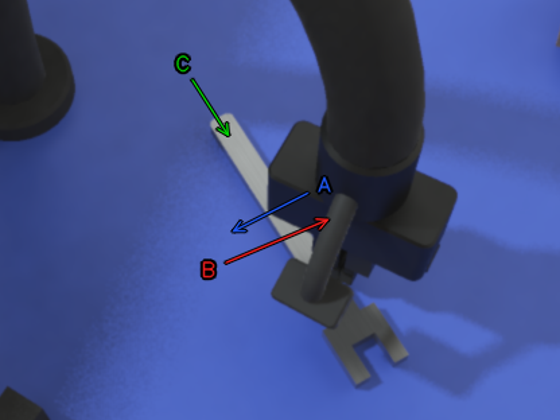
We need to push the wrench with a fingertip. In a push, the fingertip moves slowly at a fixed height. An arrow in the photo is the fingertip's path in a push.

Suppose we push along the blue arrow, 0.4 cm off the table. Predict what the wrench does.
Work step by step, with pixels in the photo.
The push goes from (308, 193) to (233, 231).
In the photo, it goes mostly left.
The center of mass is at (303, 250).
The push's line passes above the center of mass.
Pushing left, above the center of mass, turns it counterclockwise.
Answer: It slides, and turns counterclockwise by about 30° (seen from above).
